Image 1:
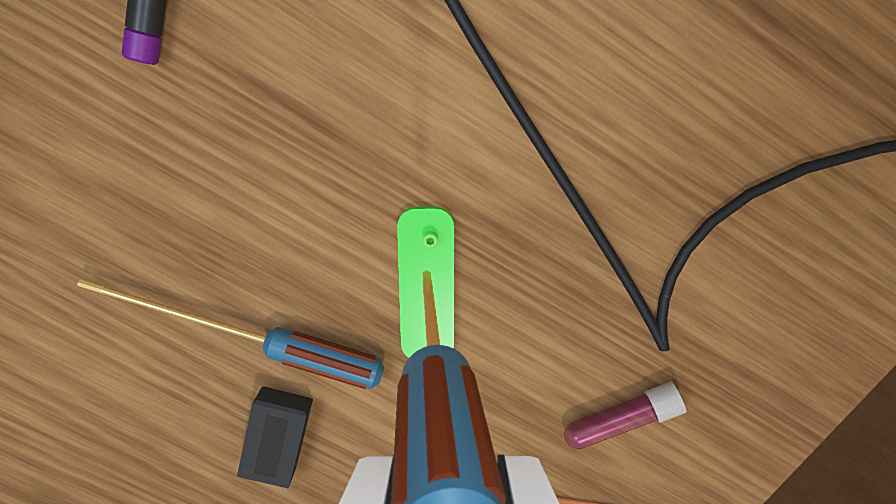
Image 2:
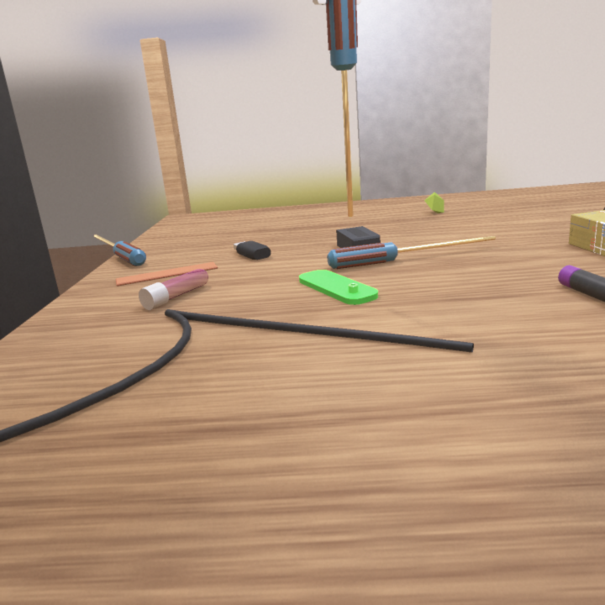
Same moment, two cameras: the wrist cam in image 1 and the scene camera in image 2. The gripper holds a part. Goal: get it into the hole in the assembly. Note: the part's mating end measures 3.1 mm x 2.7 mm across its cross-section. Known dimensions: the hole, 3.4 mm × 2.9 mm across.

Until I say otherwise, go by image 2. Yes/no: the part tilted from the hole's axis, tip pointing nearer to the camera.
No
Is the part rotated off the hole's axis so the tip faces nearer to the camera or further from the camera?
Further
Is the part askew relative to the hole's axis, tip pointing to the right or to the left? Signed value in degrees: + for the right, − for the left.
-0.4
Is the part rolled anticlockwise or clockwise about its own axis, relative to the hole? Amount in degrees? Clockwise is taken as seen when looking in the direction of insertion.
Hard to tell from this view: probably between 17.0° clockwise and 15.0° anticlockwise. I'd look again from closer, or from another side.
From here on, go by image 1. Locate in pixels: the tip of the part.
(426, 274)
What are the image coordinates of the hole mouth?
(430, 241)
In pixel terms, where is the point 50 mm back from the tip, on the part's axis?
(431, 323)
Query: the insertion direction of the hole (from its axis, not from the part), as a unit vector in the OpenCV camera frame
[0.00, -0.30, 0.95]
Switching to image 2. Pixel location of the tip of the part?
(350, 216)
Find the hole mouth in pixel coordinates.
(353, 284)
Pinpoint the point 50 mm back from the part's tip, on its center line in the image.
(346, 128)
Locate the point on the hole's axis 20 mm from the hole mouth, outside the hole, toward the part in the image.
(351, 253)
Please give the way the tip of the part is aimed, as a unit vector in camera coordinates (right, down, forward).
[0.08, 0.89, 0.45]
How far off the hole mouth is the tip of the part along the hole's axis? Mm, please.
42.5 mm
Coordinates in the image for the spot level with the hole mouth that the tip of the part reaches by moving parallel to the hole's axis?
(354, 285)
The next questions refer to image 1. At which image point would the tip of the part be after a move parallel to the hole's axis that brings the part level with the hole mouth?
(430, 238)
